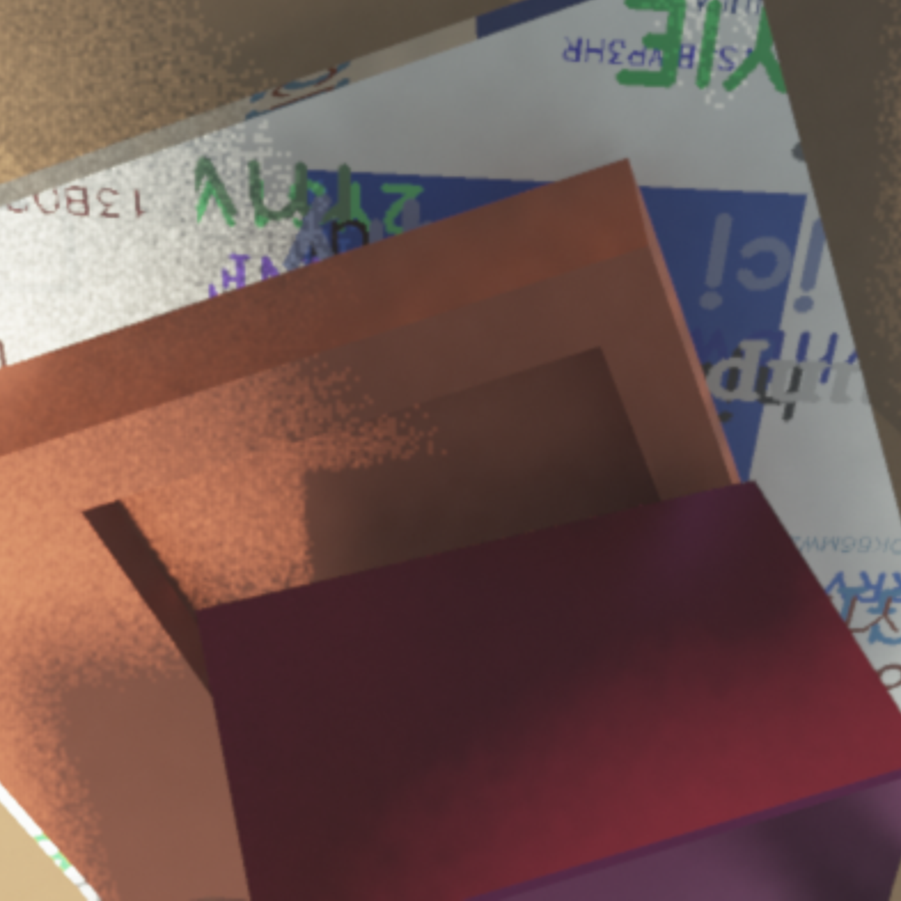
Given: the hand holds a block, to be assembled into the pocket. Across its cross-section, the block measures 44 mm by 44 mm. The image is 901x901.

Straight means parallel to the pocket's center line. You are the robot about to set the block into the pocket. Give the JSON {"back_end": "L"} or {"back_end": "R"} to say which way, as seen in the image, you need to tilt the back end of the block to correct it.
{"back_end": "L"}

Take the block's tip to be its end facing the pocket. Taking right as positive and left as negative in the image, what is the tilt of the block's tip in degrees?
-15°

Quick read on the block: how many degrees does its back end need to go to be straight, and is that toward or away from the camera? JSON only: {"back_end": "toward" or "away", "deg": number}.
{"back_end": "toward", "deg": 5}

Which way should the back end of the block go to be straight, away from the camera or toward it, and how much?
Toward the camera, 5 degrees.

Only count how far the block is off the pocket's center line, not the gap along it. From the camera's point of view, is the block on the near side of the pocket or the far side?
The far side.

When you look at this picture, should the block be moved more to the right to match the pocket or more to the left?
left

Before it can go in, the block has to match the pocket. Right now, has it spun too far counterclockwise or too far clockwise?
clockwise
